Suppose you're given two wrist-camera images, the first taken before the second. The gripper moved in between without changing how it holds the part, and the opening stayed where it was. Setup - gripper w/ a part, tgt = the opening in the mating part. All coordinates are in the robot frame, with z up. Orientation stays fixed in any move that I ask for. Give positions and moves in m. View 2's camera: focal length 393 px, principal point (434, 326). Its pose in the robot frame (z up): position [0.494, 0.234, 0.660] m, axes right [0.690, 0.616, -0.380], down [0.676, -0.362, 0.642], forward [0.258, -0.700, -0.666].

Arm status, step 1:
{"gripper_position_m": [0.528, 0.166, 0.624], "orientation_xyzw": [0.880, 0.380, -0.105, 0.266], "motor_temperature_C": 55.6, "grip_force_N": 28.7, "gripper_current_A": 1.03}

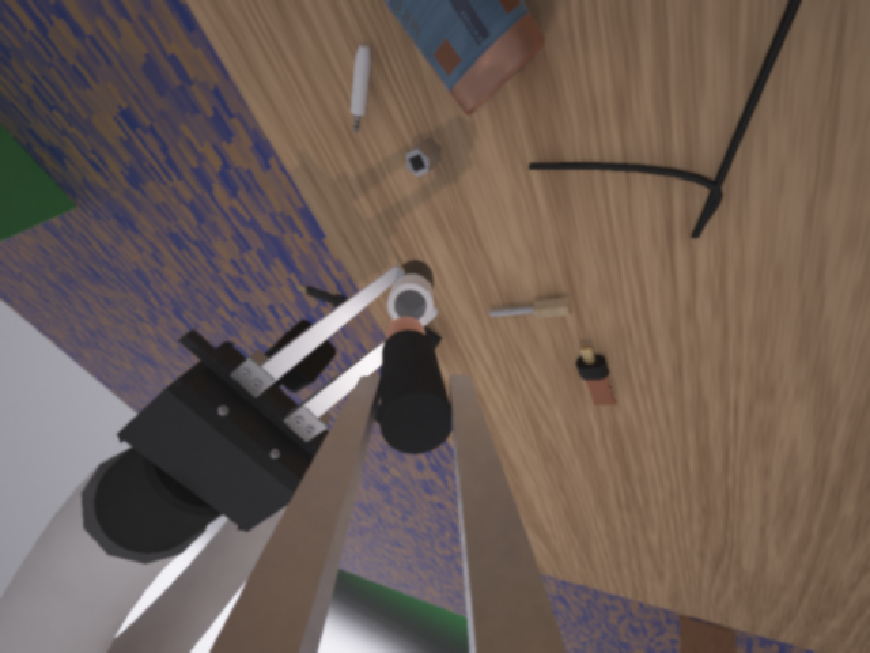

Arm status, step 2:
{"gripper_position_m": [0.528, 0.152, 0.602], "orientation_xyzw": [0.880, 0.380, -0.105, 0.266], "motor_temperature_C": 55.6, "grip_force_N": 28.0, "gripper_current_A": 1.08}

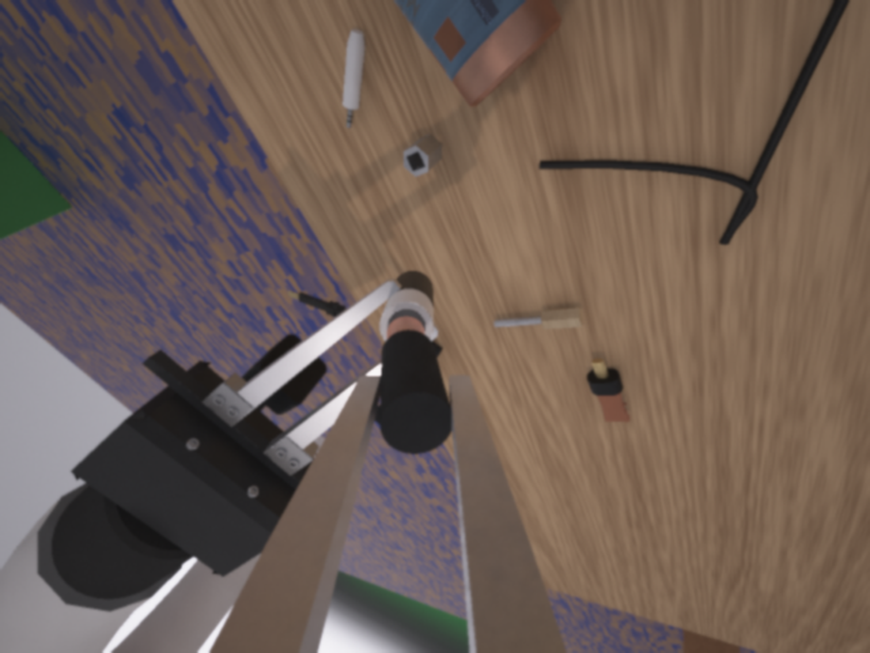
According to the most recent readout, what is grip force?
28.0 N

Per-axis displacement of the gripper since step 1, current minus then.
[0.000, -0.014, -0.022]

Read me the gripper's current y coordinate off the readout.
0.152

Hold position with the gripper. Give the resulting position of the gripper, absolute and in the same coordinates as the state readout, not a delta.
[0.528, 0.152, 0.602]
